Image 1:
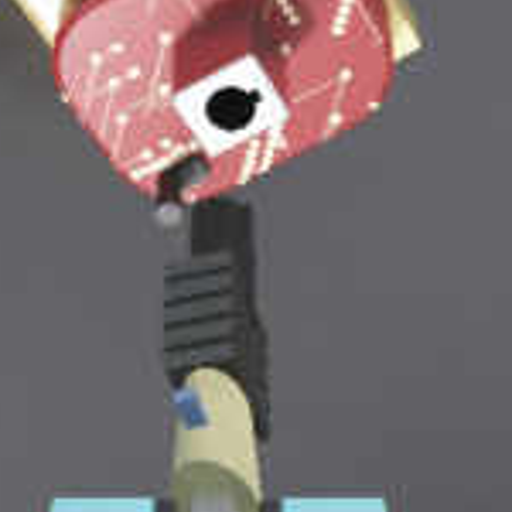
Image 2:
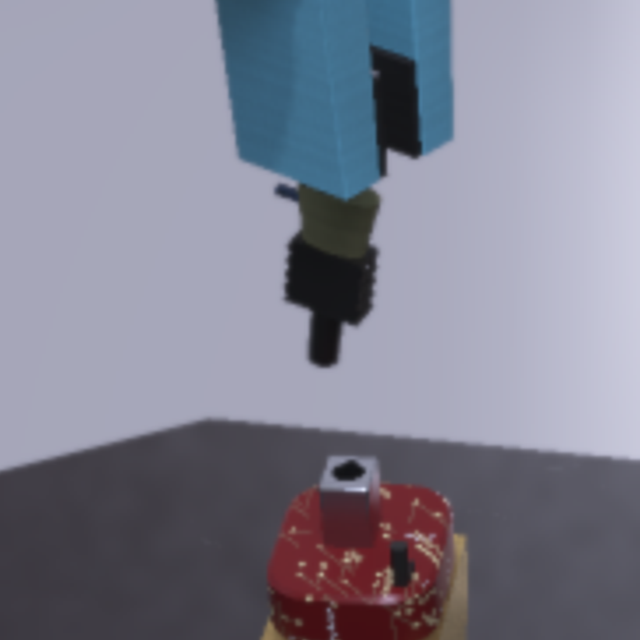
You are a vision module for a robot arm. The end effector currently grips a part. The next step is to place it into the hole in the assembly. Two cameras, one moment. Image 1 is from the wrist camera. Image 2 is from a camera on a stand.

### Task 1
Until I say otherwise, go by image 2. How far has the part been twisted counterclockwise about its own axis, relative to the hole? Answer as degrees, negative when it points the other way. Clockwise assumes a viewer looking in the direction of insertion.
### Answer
-15
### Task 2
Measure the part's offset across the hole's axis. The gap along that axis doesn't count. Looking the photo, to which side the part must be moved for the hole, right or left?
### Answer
Right
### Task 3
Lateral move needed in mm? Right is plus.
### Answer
3 mm
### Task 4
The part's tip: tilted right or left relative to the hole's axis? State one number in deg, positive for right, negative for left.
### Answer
-8
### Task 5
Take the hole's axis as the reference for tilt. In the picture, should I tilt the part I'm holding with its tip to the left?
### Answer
No
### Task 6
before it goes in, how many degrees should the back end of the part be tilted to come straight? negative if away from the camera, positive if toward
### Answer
-8°
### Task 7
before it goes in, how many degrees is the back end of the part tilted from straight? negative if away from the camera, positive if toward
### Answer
+8°
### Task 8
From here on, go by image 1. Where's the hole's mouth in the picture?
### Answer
[230, 109]
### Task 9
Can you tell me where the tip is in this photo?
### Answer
[217, 214]
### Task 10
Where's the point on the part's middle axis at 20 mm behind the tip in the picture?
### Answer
[217, 367]
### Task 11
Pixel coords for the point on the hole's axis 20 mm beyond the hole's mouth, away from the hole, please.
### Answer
[231, 210]
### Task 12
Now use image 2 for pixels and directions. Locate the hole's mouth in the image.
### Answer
[348, 472]
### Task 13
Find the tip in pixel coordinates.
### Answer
[323, 358]
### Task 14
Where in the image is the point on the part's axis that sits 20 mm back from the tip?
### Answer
[331, 265]
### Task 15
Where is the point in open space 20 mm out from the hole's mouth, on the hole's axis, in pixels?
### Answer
[340, 377]
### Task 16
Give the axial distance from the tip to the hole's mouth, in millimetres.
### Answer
24
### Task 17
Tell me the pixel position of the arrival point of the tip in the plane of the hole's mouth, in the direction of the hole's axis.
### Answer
[333, 471]
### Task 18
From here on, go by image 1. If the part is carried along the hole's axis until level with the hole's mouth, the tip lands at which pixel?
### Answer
[217, 92]
